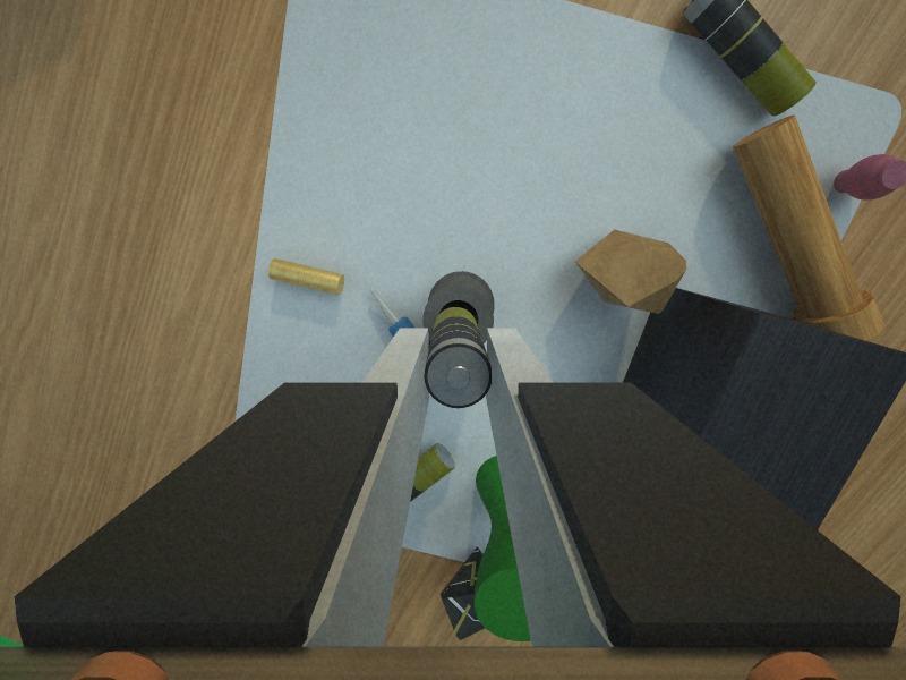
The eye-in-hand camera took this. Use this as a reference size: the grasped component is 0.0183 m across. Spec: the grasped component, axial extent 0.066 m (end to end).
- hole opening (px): [458, 320]
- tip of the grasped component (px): [455, 328]
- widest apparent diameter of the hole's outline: 41 px
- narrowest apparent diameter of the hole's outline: 39 px
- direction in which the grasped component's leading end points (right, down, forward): [-0.02, -0.22, 0.98]
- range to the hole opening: 18.9 cm
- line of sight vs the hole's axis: 12.8 degrees

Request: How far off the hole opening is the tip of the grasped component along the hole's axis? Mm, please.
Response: Unclear from nearly end-on: about 14 to 34 mm. A side view would settle it.
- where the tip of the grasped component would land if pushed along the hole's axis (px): [457, 319]
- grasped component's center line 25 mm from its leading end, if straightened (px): [452, 344]

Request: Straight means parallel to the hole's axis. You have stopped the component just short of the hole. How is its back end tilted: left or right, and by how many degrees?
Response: Right, 3.5°

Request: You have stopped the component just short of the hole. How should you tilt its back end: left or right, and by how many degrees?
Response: Left, 3.5°

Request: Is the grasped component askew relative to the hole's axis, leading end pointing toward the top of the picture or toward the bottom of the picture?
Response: down

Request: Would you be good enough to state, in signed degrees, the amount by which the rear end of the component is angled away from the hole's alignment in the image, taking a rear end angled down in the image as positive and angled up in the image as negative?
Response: -2.3°
